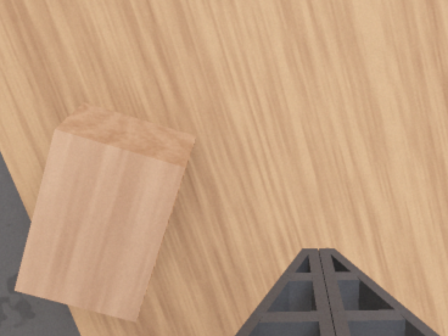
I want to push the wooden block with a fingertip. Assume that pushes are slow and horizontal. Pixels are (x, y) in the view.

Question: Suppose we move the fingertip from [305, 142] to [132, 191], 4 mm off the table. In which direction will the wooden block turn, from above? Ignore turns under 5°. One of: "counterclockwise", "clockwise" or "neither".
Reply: counterclockwise
